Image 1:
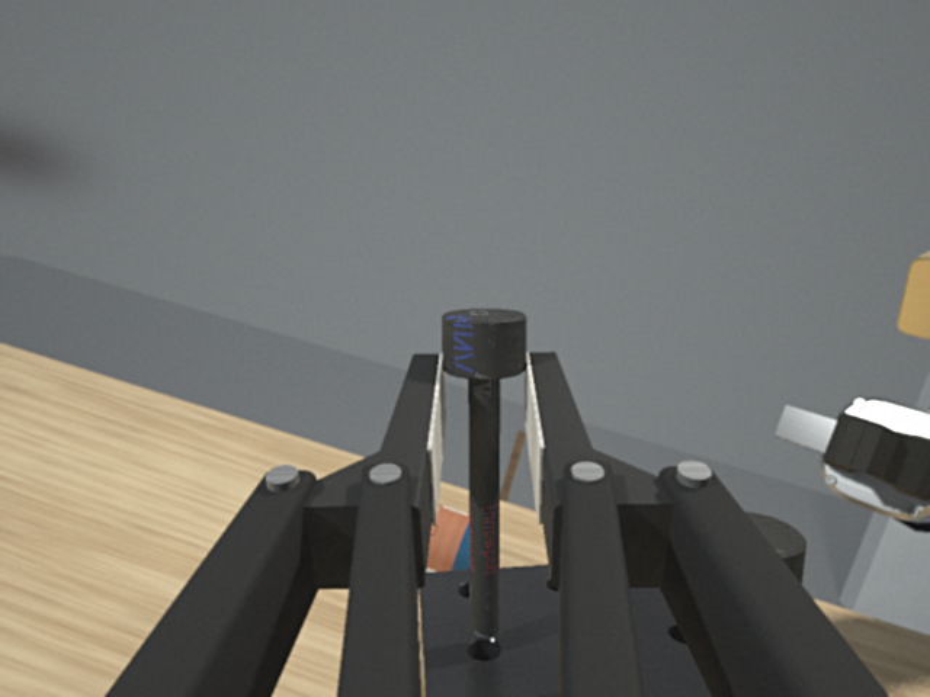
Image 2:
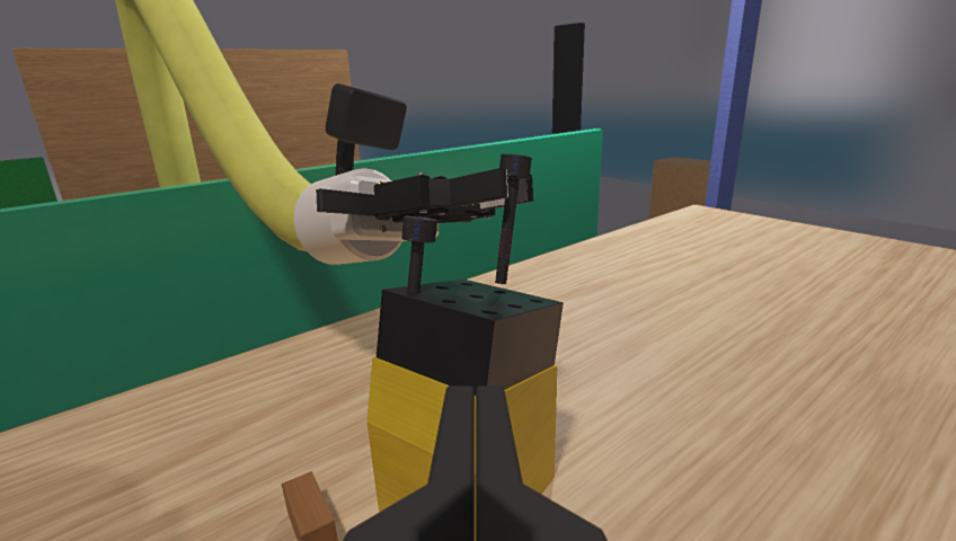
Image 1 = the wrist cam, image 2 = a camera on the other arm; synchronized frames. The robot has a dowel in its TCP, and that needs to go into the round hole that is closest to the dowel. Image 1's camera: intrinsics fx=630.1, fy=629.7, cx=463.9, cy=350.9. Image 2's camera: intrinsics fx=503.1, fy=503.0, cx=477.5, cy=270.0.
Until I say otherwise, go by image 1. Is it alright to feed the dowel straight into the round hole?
Yes. It's lined up and straight, so push it straight in.
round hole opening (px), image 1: (484, 648)
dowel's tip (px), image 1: (484, 628)
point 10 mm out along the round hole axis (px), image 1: (484, 610)
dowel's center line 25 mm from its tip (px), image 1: (484, 529)
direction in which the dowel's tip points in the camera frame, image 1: [0.01, 0.98, 0.20]
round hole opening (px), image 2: (499, 292)
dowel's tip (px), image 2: (500, 283)
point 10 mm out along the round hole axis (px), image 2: (501, 275)
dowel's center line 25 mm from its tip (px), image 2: (505, 241)
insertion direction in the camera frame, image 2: [-0.12, 0.98, 0.15]
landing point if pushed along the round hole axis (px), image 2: (499, 292)
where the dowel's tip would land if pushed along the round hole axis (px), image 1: (484, 648)
